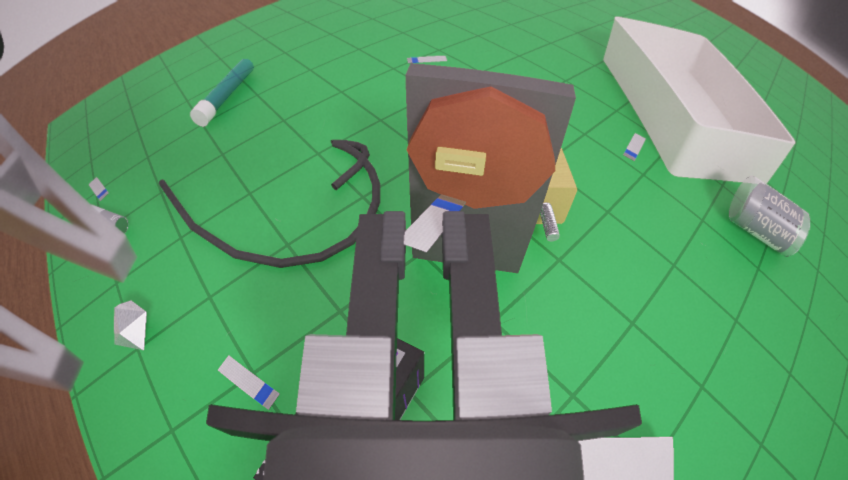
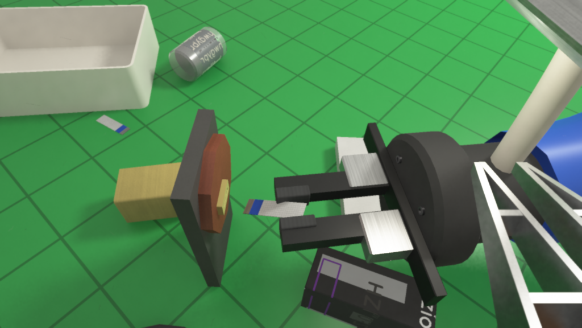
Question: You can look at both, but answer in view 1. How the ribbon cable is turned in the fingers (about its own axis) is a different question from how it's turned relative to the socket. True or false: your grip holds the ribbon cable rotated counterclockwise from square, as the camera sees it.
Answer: False

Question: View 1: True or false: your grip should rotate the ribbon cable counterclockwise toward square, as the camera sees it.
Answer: True

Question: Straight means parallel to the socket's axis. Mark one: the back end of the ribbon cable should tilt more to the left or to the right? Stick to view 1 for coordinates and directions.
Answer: right

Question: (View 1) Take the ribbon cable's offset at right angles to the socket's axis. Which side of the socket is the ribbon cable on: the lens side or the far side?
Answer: the far side

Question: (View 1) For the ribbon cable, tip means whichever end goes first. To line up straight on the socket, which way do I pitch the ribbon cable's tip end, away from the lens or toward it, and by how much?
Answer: Toward the lens, 21°

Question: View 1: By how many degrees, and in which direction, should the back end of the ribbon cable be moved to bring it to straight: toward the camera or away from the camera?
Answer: 21°, away from the camera

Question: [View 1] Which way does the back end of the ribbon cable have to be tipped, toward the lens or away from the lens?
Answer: Away from the lens
